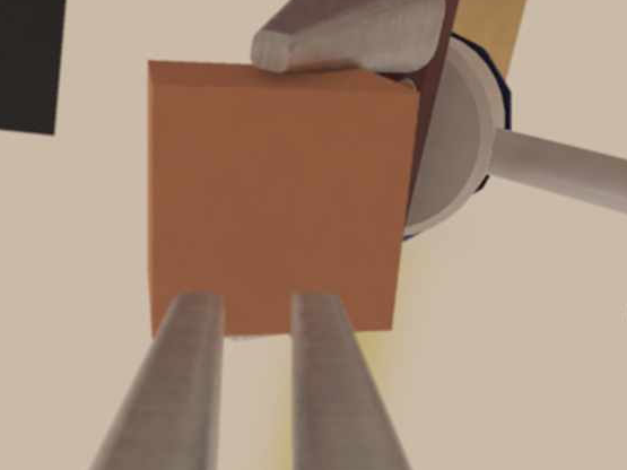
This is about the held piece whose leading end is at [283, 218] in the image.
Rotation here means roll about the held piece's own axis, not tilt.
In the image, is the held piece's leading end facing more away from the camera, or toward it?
Toward
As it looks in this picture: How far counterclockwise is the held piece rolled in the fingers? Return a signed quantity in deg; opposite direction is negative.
+7
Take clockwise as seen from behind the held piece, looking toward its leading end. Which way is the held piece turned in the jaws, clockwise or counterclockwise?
Clockwise
